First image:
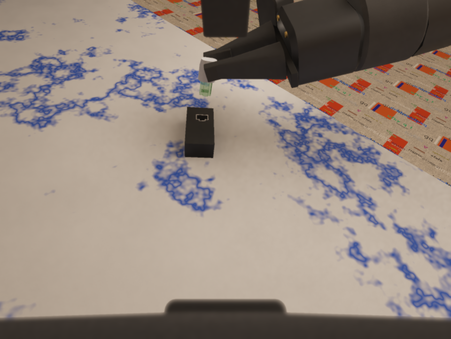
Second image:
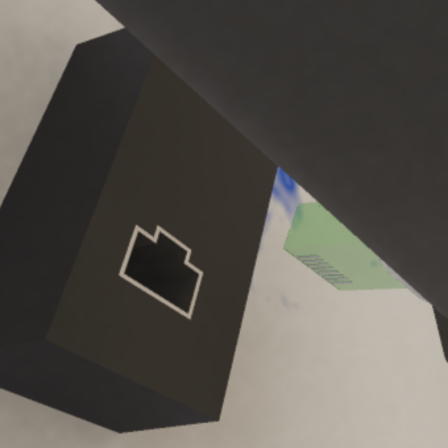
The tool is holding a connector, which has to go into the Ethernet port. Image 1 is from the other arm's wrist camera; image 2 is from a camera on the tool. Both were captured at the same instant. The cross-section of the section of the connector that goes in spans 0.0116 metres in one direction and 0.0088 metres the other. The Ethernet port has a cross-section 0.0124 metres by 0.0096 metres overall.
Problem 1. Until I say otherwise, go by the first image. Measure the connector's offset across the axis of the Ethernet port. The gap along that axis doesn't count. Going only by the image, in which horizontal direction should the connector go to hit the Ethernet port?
Leftward
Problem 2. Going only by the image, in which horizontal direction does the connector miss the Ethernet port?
Rightward
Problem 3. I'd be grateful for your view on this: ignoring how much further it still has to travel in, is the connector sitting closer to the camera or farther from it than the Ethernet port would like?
farther
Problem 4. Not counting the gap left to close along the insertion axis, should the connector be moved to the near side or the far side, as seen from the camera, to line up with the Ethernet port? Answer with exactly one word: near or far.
near
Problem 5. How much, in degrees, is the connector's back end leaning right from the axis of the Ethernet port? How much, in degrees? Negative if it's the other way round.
+4
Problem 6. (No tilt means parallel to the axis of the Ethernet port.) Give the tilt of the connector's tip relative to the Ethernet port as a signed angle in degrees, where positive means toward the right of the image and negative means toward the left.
-4°
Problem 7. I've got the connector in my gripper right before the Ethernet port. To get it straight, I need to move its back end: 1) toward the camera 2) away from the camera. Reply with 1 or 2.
1
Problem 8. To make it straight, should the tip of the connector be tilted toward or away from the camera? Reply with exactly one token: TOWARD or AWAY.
AWAY
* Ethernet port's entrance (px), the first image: [202, 117]
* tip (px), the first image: [204, 94]
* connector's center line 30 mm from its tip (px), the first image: [208, 65]
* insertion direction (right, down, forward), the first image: [-0.10, 0.65, 0.76]
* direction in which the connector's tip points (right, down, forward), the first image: [-0.17, 0.77, 0.61]
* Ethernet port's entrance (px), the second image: [163, 273]
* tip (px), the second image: [318, 249]
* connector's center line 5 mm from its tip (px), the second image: [348, 246]
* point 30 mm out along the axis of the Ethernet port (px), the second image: [338, 237]
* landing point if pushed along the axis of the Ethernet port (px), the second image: [150, 283]
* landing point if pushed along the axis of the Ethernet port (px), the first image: [203, 115]
